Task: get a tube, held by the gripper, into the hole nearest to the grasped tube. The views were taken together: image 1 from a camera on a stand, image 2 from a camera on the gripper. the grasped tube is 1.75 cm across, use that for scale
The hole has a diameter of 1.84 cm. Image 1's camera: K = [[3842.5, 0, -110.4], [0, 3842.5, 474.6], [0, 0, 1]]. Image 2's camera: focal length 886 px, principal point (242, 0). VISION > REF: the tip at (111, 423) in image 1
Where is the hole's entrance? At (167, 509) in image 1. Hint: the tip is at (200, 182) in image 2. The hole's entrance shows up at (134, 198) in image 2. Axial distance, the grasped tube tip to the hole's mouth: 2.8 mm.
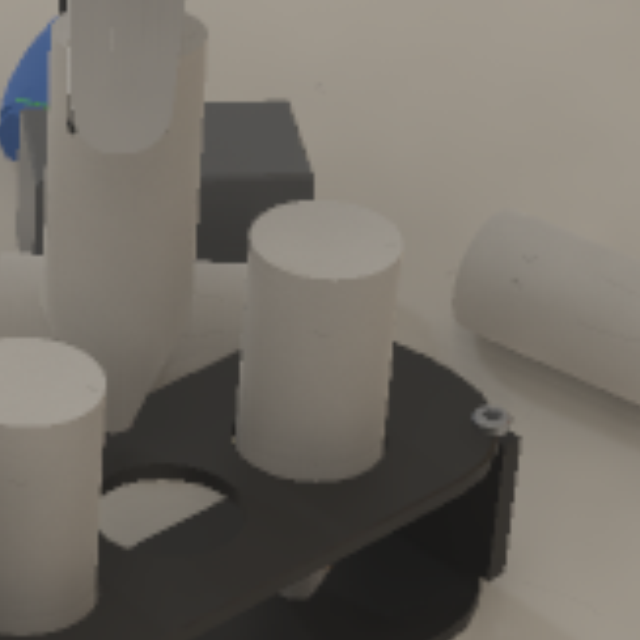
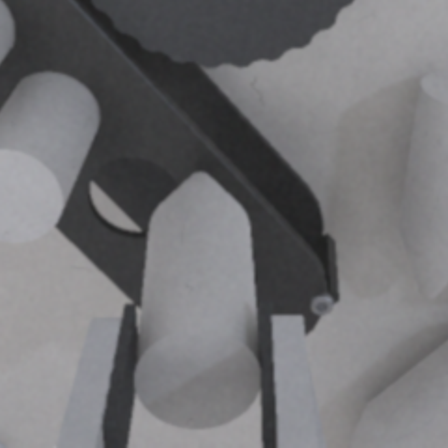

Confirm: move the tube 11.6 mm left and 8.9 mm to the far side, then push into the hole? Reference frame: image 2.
No. Swing the tube's rear end 5° left, pivoting on its tip. Then make that move, and slide it straight in.
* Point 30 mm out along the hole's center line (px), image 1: (181, 289)
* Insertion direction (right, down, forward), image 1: [-0.01, 0.82, 0.57]
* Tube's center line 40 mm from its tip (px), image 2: (198, 330)
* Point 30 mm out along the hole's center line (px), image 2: (103, 300)
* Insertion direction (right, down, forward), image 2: [0.06, -0.35, 0.93]
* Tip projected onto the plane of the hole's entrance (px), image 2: (201, 174)
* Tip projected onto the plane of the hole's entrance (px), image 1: (110, 443)
